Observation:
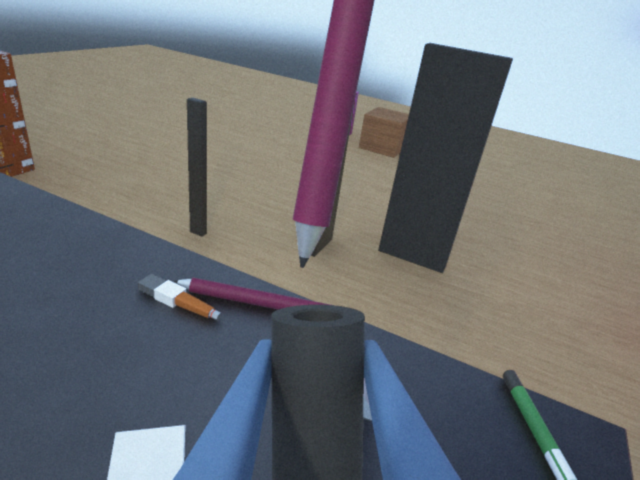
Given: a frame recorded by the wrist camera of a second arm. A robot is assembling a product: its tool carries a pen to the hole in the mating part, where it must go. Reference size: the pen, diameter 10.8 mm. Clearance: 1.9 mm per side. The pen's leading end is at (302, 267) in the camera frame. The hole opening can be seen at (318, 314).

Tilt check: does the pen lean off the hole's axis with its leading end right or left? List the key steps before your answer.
Leading end at (302, 267)
50 mm back along its center line: (335, 94)
If it were straight, that would be at (302, 94)
The difference has a component of 32.9 px right
At about 3.56 px/mm, that's 32.9 / 3.56 = 9.2 mm
Its back end leans asin(9.2 / 50) = 11° that way, so its leading end points left
So: left

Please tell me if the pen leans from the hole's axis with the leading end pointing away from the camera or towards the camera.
away

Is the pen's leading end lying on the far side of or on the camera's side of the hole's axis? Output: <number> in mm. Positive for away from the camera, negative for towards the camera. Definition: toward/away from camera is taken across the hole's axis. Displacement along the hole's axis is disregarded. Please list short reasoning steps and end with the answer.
Leading end at (302, 267), hole at (318, 314)
Gap along the axis ≈ 13.7 mm
Pushed straight in, it lands at (301, 313)
Its miss has a component of 1.4 px away from the camera
Scale that way ≈ 0.81 px/mm
Offset = 1.4 / 0.81 = 1.7 mm
So: +1.7
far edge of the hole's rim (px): (317, 308)
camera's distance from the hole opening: 13.4 cm
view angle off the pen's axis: 76°
